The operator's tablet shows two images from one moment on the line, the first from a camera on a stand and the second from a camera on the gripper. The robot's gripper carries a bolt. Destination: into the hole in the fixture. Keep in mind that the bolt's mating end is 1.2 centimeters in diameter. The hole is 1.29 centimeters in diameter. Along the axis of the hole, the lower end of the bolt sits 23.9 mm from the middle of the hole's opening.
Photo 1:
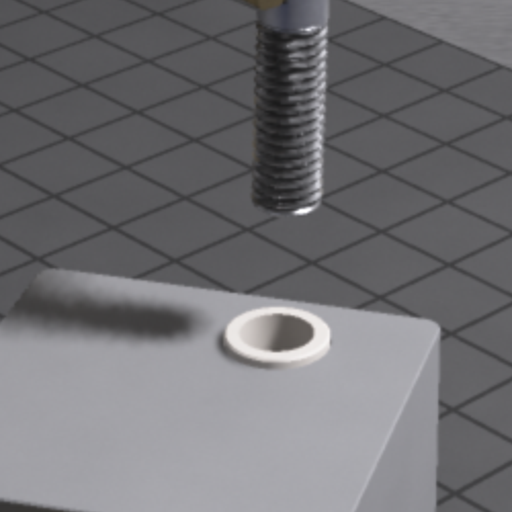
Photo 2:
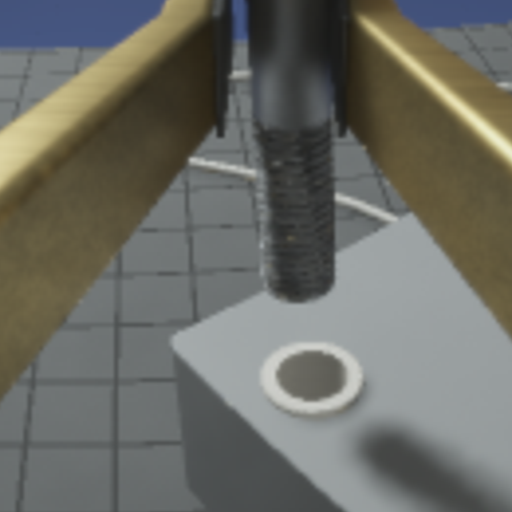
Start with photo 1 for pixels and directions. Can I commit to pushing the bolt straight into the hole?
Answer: Not yet. Shift the bolt 1.7 mm left and 2.2 mm towards the camera. Then slide it straight in.
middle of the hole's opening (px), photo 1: (276, 332)
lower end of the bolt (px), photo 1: (286, 202)
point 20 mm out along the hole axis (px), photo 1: (276, 228)
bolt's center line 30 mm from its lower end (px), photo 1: (291, 36)
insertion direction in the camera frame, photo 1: [-0.02, 0.89, 0.45]
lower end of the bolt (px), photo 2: (299, 281)
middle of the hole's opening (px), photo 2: (312, 375)
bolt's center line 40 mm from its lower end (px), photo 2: (290, 67)
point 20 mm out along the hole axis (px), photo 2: (315, 295)
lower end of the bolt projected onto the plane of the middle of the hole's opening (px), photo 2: (297, 378)
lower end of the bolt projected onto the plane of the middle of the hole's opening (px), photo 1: (287, 326)
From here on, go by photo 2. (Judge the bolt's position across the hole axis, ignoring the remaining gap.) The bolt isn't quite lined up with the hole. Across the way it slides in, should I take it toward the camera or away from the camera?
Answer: away
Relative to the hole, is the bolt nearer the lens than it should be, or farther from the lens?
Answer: Nearer
